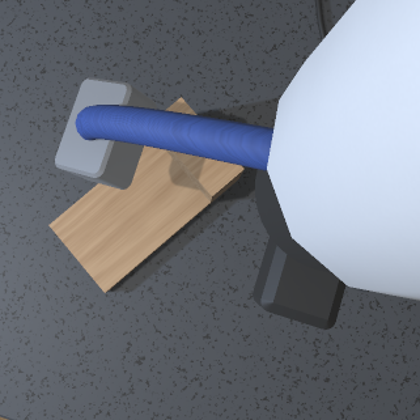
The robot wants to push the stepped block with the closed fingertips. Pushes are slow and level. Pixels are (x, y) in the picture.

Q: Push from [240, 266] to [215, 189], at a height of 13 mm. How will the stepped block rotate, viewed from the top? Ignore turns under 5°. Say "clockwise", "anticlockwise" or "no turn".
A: anticlockwise
